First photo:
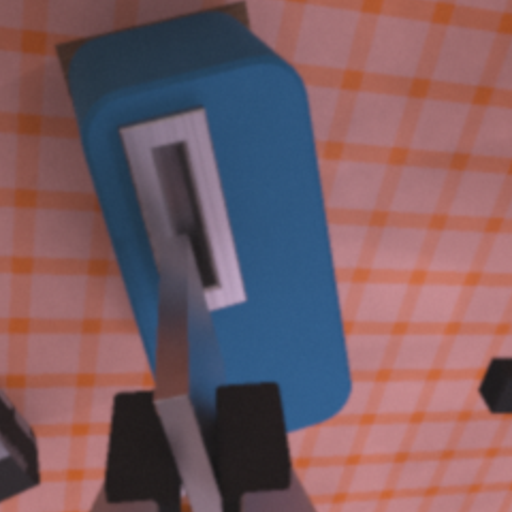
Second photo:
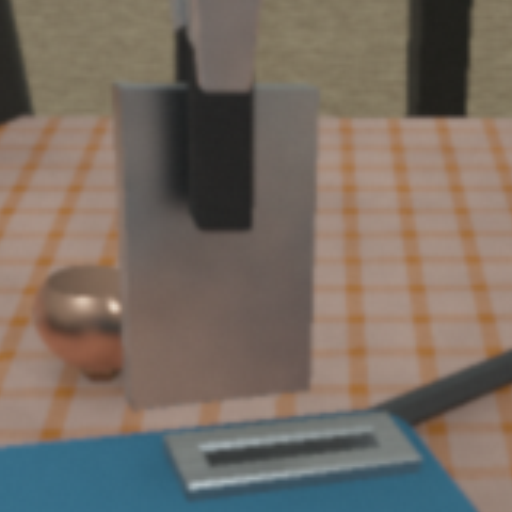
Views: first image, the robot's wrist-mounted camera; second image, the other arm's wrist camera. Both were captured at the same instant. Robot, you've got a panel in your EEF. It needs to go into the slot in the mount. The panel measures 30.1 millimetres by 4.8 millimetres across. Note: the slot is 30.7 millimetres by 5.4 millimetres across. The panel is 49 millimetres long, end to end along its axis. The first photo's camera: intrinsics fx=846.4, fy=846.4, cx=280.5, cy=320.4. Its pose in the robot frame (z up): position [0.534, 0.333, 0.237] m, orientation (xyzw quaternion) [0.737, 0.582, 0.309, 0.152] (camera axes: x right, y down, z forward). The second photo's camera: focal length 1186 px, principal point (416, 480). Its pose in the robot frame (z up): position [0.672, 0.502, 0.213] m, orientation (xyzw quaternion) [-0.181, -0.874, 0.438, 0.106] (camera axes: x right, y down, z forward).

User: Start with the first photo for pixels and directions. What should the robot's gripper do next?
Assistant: Tilt the panel's back end 10 deg right, pivoting on its tip. Shift the panel 0.47 cm right and 1.22 cm closer to the camera. Then guide it straight in.

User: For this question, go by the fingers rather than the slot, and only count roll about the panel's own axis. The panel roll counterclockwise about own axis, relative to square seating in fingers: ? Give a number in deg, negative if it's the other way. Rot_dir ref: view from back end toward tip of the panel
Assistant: 10
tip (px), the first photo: (194, 304)
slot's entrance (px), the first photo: (188, 222)
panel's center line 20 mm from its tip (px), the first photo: (196, 364)
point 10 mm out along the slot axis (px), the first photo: (197, 243)
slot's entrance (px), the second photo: (294, 445)
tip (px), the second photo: (219, 396)
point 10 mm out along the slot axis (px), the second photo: (300, 394)
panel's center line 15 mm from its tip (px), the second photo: (219, 307)
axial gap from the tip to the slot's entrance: 0.92 cm
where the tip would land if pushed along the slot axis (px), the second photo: (217, 443)
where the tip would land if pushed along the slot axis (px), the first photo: (186, 283)

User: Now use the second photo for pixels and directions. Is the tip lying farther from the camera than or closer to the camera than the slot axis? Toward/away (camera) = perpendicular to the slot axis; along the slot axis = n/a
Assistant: closer

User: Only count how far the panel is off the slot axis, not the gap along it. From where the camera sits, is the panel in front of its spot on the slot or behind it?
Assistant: in front
